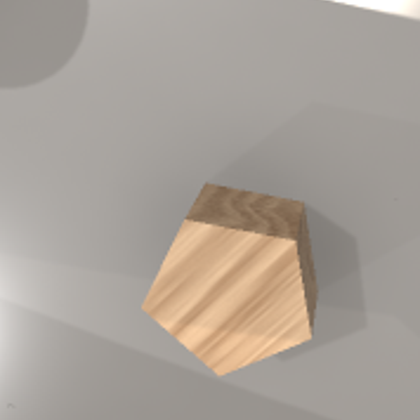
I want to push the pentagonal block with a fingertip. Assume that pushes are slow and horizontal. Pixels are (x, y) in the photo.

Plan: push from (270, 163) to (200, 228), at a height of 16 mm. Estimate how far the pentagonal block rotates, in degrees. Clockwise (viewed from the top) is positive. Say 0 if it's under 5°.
-21
